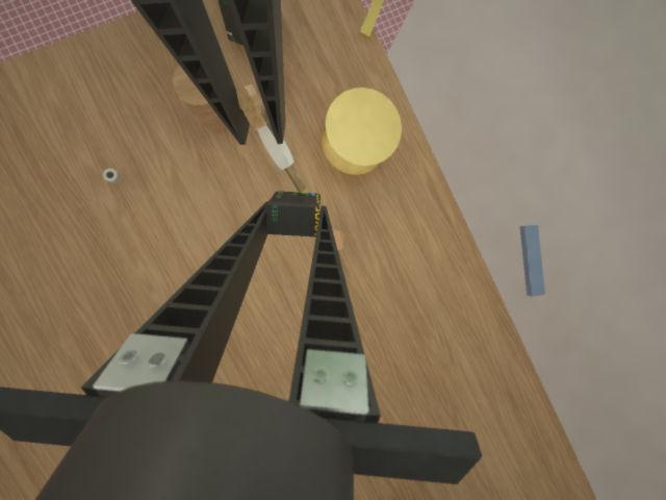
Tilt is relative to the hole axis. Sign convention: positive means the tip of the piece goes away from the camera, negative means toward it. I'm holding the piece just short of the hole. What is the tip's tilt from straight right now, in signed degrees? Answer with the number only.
4

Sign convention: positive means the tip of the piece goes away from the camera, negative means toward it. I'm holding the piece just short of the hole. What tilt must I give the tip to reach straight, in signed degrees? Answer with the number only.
-4

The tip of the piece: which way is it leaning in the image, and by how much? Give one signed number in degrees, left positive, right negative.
-32°
